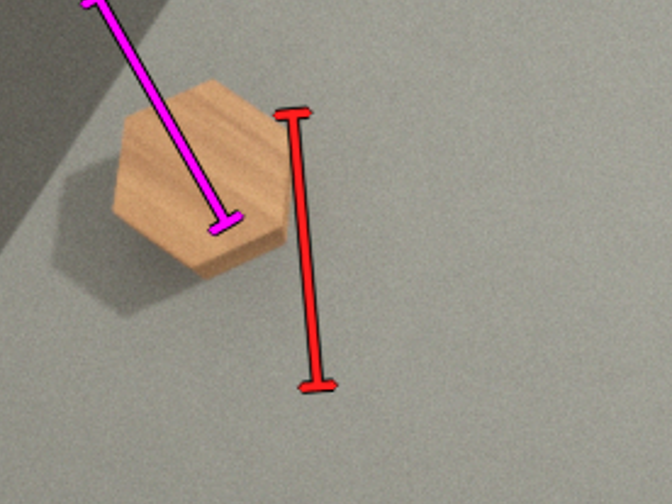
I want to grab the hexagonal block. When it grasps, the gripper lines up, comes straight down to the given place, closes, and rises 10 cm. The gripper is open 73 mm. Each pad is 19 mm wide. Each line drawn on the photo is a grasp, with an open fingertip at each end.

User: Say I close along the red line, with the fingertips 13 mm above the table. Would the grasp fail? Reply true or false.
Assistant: true
